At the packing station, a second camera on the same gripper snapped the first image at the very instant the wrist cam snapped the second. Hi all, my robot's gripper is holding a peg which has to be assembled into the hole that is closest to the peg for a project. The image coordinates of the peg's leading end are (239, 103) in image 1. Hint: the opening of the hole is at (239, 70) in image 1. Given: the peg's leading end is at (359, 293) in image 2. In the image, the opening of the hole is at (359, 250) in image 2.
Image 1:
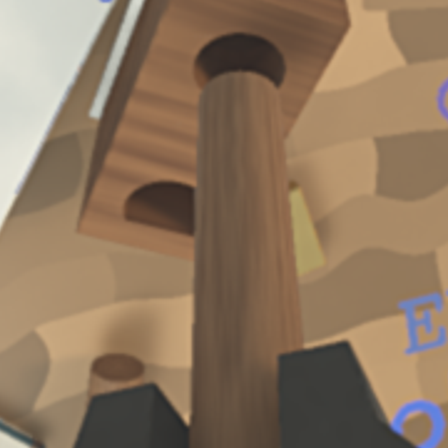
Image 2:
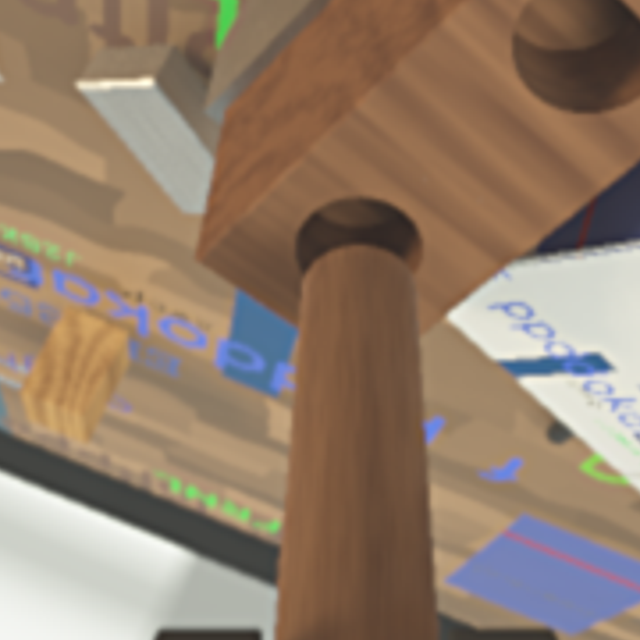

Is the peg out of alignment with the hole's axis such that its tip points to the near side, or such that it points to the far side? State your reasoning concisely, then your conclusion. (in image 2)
If it were straight, the peg would be seen about 39° from end-on
It's seen about 37° from end-on
Its back end leans 39 - 37 = 2° to the near side, so its tip points to the far side
Final answer: Far side
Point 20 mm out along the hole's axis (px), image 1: (240, 145)
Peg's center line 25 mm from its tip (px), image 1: (243, 214)
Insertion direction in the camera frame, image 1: [-0.01, -0.59, 0.80]
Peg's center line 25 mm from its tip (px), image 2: (358, 432)
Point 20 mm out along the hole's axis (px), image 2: (358, 350)
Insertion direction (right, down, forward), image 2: [0.00, -0.54, 0.84]
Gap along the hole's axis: 9.2 mm
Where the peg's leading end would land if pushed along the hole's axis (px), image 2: (359, 249)
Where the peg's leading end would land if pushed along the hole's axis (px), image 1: (239, 70)

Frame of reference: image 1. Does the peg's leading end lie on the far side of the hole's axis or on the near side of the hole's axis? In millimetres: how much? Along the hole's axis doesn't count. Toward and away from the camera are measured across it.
0.1 mm to the far side
